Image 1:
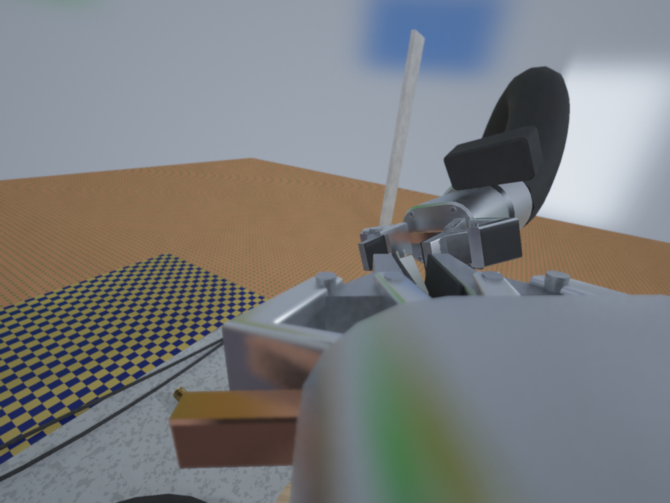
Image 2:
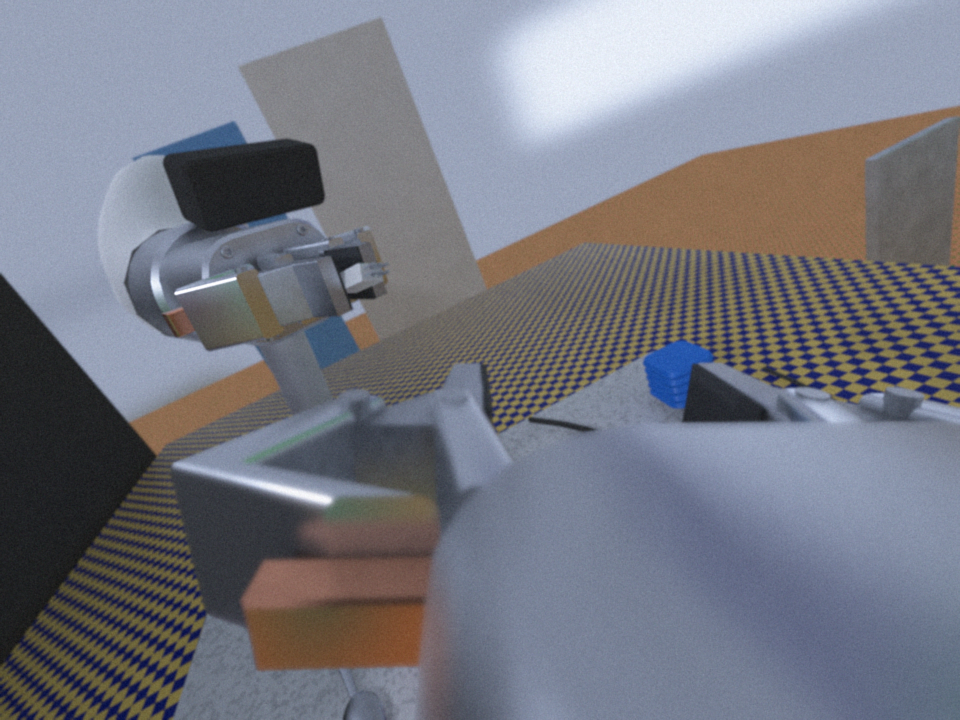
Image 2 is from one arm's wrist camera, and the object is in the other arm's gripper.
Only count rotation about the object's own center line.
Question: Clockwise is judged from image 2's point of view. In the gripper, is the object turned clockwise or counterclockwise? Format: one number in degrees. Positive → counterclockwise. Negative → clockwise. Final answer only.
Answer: -20
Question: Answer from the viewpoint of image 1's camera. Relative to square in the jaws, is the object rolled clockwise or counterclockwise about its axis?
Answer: counterclockwise
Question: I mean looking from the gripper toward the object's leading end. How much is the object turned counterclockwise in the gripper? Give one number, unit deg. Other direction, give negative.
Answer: 20
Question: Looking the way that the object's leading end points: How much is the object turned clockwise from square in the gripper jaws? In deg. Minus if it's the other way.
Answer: -20
